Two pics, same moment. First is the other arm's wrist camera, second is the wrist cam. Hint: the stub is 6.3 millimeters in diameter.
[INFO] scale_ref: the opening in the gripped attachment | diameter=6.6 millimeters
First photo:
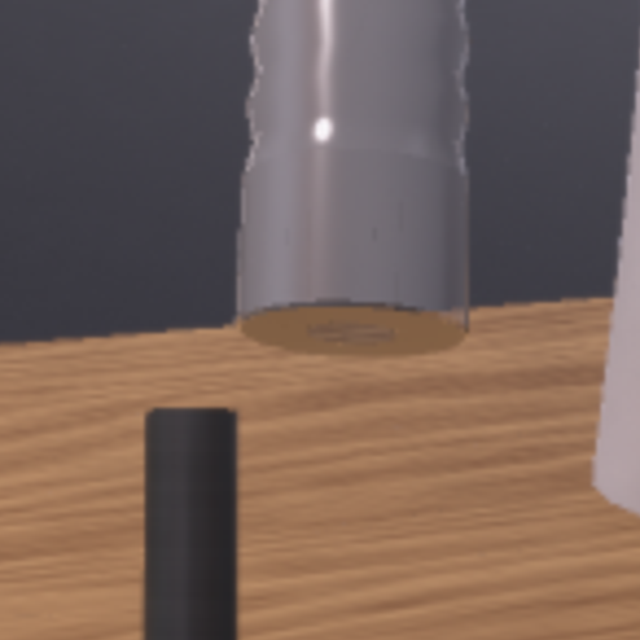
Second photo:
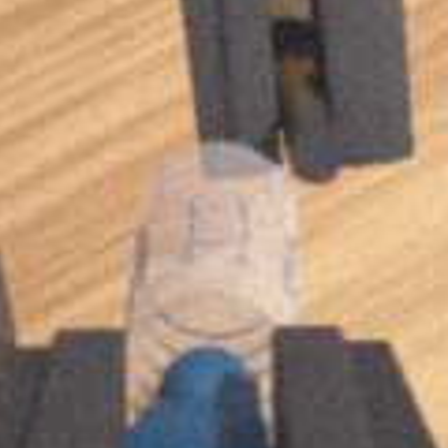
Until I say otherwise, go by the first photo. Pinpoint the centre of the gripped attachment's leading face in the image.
[351, 333]
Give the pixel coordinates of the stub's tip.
[191, 410]
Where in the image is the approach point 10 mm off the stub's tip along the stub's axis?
[193, 264]
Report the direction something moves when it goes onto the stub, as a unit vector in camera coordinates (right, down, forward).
[0.00, 0.96, -0.29]
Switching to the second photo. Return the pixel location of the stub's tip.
[315, 157]
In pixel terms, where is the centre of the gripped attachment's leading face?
[218, 214]
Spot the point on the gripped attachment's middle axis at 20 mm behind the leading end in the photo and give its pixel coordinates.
[213, 294]
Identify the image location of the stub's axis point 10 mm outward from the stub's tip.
[322, 180]
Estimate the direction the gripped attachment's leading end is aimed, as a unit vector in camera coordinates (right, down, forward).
[0.02, -0.13, 0.99]
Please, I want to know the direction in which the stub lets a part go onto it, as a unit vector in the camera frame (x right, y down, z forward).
[-0.02, -0.02, 1.00]
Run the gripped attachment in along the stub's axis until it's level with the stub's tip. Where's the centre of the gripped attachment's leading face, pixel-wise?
[218, 200]
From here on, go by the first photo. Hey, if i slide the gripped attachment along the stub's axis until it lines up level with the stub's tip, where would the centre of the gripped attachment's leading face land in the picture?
[353, 415]
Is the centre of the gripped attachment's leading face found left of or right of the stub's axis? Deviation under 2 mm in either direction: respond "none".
Right
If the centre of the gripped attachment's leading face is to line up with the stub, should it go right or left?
Left
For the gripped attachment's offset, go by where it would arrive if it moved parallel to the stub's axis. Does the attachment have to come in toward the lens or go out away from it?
in
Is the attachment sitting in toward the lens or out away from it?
out
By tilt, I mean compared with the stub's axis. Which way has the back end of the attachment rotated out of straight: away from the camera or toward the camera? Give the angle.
Away from the camera, 6°
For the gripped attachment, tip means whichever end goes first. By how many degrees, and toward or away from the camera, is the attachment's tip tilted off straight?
6 degrees, toward the camera.
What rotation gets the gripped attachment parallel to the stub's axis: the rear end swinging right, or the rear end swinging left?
Left
